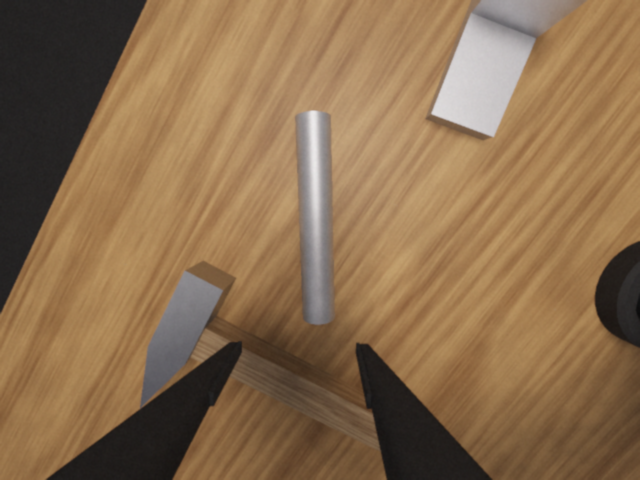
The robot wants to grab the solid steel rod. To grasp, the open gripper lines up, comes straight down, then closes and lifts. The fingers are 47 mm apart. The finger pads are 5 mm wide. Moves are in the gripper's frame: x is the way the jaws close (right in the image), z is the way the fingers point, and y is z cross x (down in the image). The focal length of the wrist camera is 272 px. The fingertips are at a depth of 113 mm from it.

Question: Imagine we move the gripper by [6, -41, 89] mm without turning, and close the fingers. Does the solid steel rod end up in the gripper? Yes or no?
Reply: No

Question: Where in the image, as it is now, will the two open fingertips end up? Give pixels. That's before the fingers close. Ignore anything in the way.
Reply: [285, 224] and [351, 225]

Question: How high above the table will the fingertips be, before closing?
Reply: 21 mm
